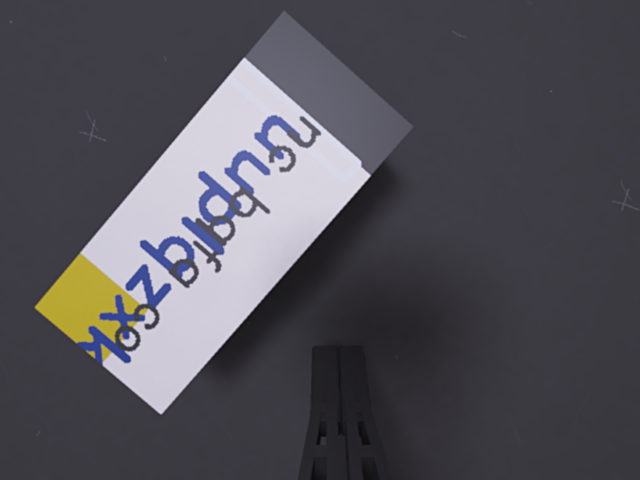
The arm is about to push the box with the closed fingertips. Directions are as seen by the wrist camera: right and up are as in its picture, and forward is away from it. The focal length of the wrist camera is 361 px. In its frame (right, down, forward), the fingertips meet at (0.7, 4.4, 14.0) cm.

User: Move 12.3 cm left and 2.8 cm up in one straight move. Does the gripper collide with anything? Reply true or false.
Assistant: true
